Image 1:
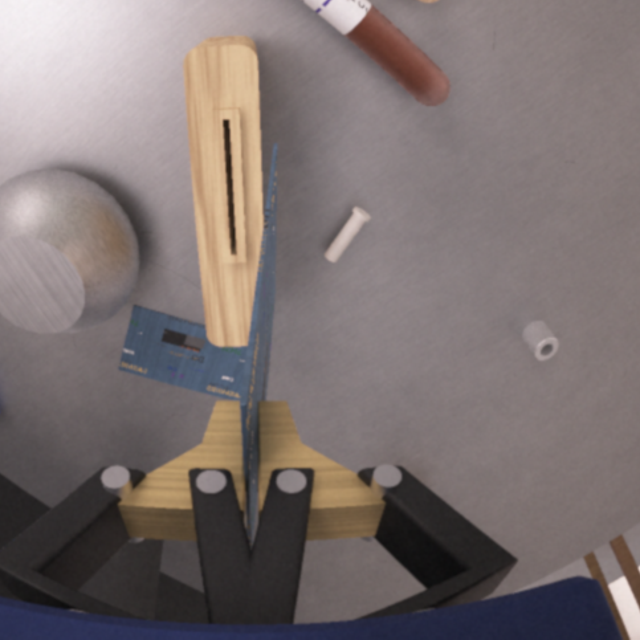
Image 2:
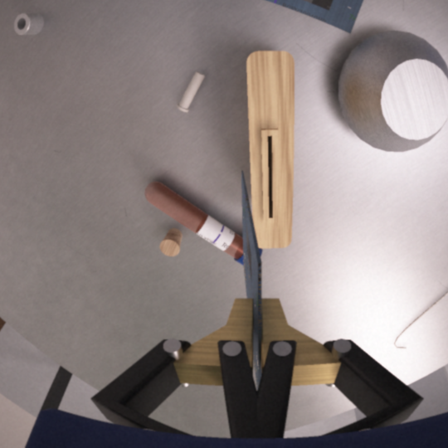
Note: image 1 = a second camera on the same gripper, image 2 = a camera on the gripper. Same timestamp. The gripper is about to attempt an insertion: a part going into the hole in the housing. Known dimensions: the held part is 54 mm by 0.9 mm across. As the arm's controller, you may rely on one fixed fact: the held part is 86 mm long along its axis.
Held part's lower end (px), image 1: x=274, y=226
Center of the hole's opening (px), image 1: x=230, y=190
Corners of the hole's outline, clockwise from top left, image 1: x=222, y=119, x=229, y=119, x=237, y=254, x=230, y=255
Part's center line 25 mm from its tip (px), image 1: x=269, y=278
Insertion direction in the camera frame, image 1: [0.00, -0.45, 0.89]
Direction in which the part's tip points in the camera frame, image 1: [0.09, -0.57, 0.82]
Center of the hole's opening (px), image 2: x=270, y=179
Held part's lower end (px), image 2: x=243, y=222
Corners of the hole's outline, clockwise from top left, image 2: x=267, y=135, x=272, y=135, x=272, y=218, x=268, y=218
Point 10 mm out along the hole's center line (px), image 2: x=271, y=186
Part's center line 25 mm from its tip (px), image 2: x=246, y=245
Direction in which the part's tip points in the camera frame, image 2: [-0.09, -0.33, 0.94]
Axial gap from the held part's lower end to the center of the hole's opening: 43.4 mm
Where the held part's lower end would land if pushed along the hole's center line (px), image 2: x=246, y=186
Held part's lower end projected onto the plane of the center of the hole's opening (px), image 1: x=270, y=177

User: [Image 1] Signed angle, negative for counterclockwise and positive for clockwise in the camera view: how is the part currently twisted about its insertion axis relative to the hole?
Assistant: 2°

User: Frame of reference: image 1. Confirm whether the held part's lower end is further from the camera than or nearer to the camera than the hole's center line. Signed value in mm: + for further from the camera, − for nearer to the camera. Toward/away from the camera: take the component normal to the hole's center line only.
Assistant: -5.4

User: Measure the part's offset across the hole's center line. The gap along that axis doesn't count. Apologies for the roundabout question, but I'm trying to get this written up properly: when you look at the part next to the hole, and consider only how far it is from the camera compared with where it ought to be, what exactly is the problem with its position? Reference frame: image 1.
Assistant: It's too close to the camera

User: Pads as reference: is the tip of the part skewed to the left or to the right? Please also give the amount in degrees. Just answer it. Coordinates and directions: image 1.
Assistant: Right, 5°

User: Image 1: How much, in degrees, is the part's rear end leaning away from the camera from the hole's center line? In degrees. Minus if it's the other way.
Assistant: +8

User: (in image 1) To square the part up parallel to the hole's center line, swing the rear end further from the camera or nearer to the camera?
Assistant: Nearer

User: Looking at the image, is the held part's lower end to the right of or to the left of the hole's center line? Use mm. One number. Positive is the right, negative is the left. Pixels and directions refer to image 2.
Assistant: -15.3

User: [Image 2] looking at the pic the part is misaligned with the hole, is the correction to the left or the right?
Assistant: to the right
